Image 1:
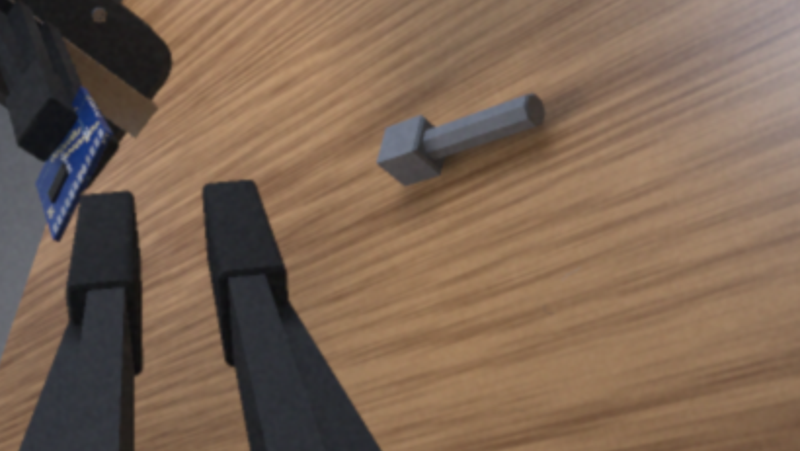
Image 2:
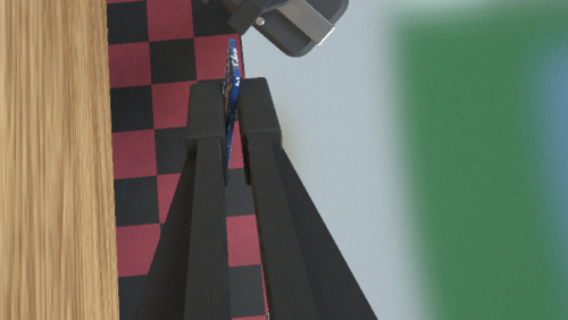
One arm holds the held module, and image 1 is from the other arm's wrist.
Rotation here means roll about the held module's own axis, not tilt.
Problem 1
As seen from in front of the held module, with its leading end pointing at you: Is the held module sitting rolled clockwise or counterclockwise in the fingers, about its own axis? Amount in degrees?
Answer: Counterclockwise, 11°
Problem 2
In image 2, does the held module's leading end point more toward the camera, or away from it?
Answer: Away
